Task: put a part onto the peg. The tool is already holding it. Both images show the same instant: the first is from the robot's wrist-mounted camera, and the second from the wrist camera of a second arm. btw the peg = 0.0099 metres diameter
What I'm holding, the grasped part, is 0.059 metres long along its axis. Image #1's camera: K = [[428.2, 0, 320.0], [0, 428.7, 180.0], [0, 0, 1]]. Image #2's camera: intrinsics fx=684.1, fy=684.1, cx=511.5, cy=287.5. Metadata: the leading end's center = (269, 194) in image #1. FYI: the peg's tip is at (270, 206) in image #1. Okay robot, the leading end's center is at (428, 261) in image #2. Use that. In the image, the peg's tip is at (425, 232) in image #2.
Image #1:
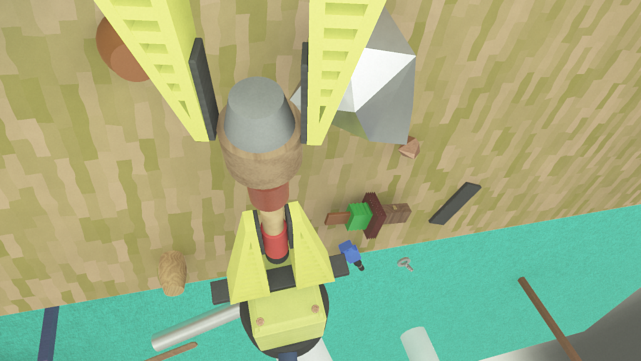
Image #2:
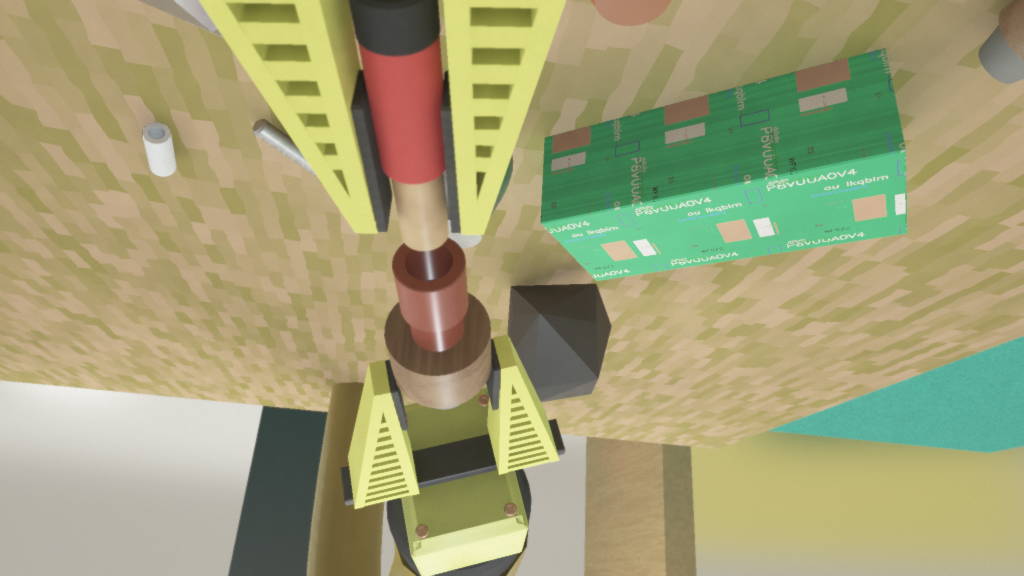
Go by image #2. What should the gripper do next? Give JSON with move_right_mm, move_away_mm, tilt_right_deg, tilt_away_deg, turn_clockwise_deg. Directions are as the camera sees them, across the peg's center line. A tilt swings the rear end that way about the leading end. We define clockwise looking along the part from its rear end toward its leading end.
{"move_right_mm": 0.0, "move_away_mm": -0.3, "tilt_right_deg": 0, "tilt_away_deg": 0, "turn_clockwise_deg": 0}
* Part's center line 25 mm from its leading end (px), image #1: (264, 161)
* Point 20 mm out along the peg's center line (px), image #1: (267, 183)
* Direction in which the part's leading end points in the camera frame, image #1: [-0.04, 0.51, 0.86]
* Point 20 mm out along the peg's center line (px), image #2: (432, 287)
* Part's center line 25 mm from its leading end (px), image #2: (436, 321)
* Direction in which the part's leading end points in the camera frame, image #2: [0.02, -0.57, -0.82]
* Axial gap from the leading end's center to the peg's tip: 10.4 mm
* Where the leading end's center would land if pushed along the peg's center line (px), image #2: (424, 231)
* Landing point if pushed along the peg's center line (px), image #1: (270, 205)
